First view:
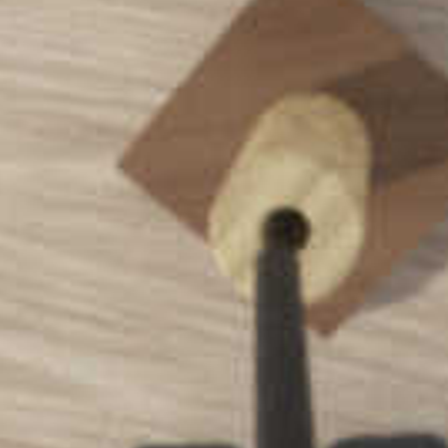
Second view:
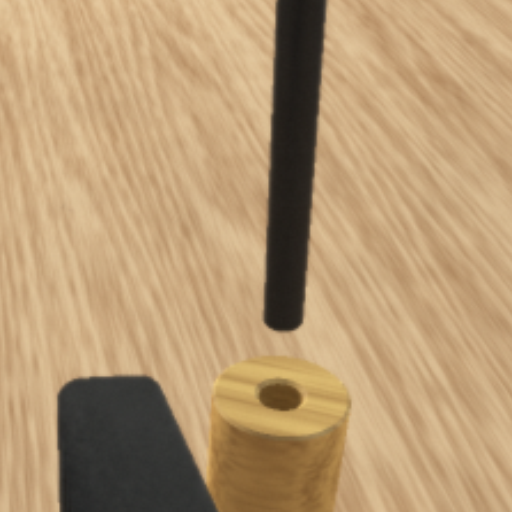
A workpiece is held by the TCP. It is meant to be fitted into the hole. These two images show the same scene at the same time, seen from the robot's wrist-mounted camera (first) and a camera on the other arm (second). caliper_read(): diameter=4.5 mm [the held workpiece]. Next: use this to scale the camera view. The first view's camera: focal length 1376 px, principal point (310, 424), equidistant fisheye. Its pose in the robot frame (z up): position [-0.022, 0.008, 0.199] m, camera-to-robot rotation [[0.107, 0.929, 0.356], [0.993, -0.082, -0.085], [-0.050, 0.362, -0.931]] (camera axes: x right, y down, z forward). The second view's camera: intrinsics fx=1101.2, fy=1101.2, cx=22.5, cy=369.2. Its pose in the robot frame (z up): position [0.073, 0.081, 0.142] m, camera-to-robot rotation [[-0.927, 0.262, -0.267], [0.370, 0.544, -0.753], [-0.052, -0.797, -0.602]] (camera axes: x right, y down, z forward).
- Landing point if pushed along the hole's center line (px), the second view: (275, 394)
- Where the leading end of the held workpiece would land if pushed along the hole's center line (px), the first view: (284, 238)
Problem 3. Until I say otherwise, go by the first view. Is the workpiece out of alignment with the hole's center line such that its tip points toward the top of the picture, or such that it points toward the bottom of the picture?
Up
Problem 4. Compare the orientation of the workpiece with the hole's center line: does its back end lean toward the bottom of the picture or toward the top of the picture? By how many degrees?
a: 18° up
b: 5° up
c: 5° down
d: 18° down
c
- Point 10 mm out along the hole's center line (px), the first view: (280, 255)
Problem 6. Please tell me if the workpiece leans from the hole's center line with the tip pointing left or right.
Left
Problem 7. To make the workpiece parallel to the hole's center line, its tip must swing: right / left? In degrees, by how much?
5° right
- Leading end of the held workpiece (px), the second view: (283, 320)
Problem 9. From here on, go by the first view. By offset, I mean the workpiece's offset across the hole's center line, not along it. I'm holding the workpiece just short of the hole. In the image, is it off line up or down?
down
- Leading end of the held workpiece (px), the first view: (277, 264)
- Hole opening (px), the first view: (287, 232)
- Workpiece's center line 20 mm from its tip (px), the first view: (281, 345)
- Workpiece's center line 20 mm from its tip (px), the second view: (291, 172)
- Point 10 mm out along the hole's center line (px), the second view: (288, 325)
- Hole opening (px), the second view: (281, 394)
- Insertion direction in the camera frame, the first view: [0.05, -0.36, 0.93]
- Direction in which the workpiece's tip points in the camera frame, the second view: [0.12, 0.72, 0.68]
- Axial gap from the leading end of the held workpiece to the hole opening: 10.8 mm
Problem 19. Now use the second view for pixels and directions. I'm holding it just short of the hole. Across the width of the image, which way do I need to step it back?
To the right.
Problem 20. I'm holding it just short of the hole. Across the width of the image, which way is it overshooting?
To the left.
